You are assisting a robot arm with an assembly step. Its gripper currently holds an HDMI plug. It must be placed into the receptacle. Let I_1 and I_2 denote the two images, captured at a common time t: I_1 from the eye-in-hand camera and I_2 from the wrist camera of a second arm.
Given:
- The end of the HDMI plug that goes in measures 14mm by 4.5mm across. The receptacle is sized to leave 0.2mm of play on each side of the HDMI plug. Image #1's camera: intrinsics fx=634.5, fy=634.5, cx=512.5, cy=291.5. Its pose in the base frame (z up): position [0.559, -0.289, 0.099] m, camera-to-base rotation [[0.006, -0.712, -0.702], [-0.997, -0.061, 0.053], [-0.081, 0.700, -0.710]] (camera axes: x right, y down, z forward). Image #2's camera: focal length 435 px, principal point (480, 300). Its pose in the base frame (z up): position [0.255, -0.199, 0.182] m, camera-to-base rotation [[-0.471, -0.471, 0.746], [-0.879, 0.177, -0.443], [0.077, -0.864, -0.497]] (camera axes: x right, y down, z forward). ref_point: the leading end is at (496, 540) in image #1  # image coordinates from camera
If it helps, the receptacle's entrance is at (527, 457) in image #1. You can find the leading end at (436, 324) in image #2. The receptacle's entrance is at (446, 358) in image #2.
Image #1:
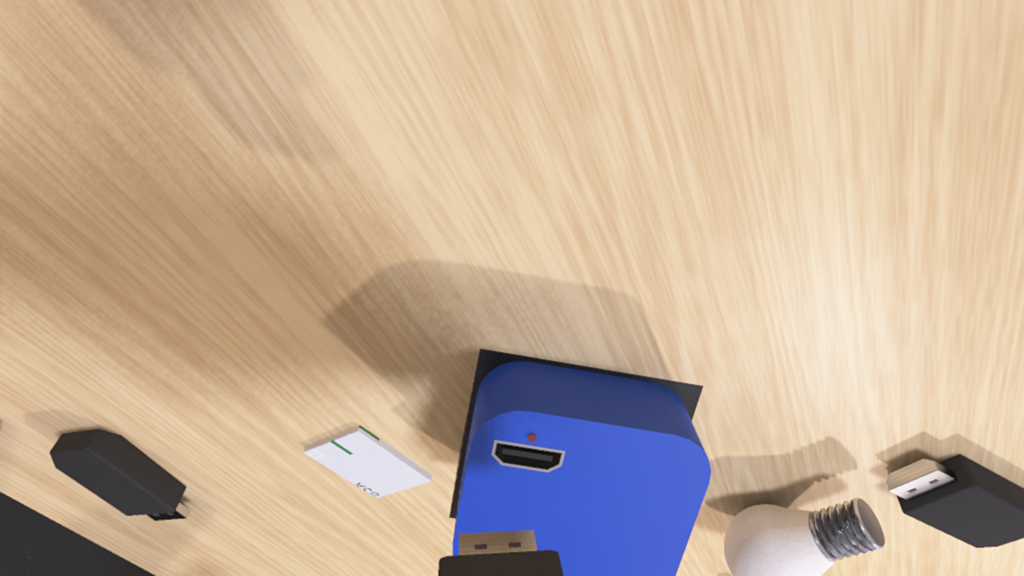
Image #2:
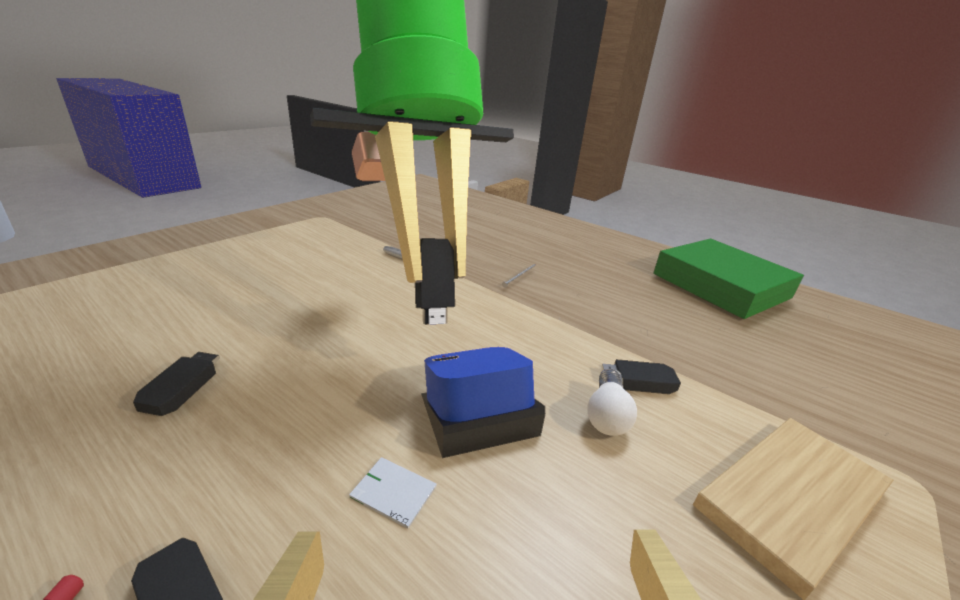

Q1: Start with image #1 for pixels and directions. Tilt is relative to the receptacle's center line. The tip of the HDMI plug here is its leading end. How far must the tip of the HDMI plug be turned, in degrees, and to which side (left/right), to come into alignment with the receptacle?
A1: 5 degrees, right
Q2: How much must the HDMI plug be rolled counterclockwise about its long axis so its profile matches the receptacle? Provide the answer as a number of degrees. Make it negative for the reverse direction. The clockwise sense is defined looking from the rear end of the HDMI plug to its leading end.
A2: -11
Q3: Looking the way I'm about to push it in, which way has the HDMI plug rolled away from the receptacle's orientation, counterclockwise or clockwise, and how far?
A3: Counterclockwise, 11°.
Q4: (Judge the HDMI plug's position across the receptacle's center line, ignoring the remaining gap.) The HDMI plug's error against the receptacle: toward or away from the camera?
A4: Away
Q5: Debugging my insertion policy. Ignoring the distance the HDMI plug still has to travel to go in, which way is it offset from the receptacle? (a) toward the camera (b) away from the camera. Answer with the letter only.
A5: b
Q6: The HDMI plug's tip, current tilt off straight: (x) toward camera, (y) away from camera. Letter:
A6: y
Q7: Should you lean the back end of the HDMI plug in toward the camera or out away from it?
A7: away
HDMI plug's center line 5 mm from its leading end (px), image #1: (498, 559)
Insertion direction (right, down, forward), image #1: [0.01, -0.37, 0.93]
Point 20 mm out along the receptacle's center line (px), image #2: (443, 324)
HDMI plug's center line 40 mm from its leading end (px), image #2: (433, 252)
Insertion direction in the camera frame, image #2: [0.06, 0.99, 0.14]
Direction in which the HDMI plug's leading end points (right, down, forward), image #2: [0.03, 1.00, 0.02]
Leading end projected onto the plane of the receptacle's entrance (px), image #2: (438, 361)
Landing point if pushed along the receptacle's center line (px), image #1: (500, 468)
